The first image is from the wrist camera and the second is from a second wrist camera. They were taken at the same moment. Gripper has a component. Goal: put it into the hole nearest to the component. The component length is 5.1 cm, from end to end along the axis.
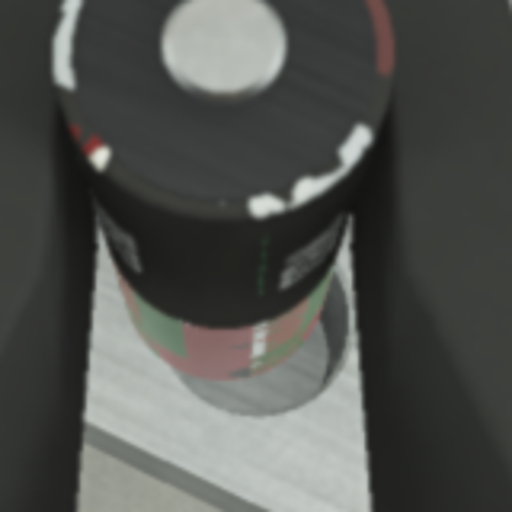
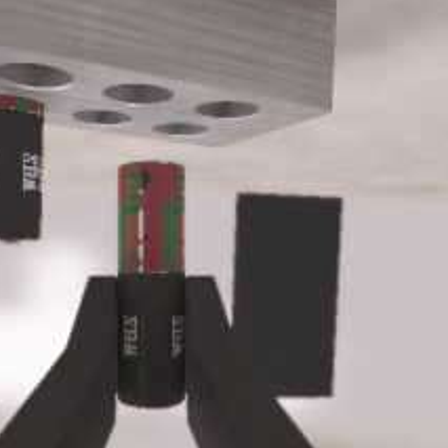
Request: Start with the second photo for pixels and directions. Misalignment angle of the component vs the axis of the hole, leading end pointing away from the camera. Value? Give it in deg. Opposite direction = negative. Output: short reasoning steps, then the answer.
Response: If it were straight, the component would be seen about 81° from end-on
It's seen about 81° from end-on
Its rear end leans 81 - 81 = 0°
Final answer: 0
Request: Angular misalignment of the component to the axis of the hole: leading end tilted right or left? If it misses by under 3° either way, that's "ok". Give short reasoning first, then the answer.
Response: Leading end at [151, 166]
50 mm back along its center line: [151, 400]
If it were straight, that would be at [143, 400]
The difference has a component of 7.6 px right
At about 4.64 px/mm, that's 7.6 / 4.64 = 1.6 mm
Its rear end leans asin(1.6 / 50) = 2° that way, so its leading end points left
Final answer: ok
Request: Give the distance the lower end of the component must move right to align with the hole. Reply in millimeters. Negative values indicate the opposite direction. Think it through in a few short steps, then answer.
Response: Leading end at [151, 166], hole at [139, 96]
Gap along the axis ≈ 14.5 mm
Pushed straight in, it lands at [153, 96]
Its miss has a component of 14.7 px right
Scale that way ≈ 4.77 px/mm
Offset = 14.7 / 4.77 = 3.1 mm
Final answer: -3.1
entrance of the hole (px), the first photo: [256, 316]
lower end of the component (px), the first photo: [224, 280]
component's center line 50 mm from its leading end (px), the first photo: [224, 51]
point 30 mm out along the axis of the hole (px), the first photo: [281, 233]
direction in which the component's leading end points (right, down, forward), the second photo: [0.00, -1.00, -0.05]
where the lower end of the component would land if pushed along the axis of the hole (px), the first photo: [217, 316]
